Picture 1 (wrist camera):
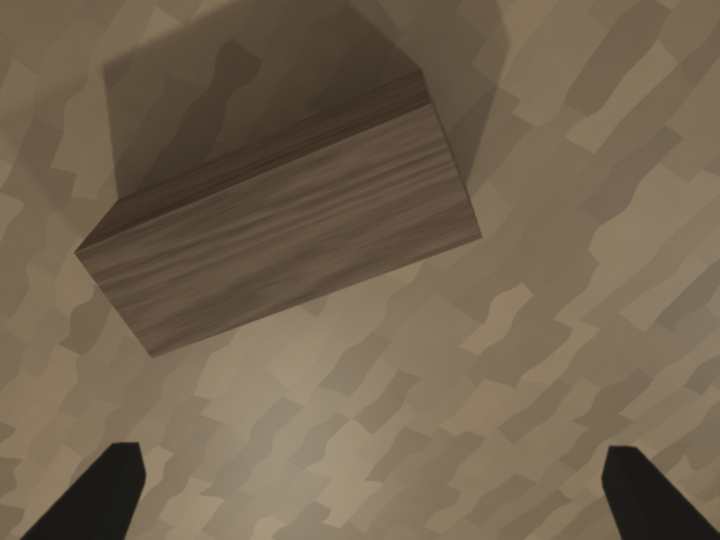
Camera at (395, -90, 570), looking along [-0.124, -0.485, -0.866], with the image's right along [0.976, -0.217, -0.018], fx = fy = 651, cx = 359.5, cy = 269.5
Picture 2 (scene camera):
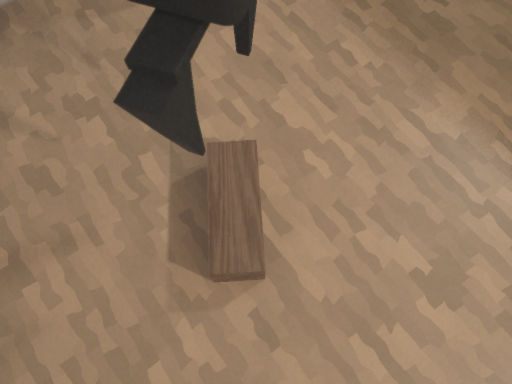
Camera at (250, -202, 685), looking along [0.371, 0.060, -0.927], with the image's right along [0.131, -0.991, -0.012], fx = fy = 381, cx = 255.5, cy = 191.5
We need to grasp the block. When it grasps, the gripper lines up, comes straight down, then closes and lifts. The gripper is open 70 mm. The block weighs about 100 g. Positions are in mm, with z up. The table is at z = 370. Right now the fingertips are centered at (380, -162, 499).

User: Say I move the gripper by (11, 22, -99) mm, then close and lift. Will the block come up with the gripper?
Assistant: No.

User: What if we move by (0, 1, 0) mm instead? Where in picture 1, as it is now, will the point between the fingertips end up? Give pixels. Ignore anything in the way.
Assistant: (370, 453)

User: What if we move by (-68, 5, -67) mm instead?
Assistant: (101, 282)

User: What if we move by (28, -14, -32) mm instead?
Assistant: (526, 369)

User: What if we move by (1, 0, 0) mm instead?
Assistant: (379, 458)

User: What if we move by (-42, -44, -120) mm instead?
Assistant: (282, 309)

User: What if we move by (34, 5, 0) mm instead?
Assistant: (601, 399)
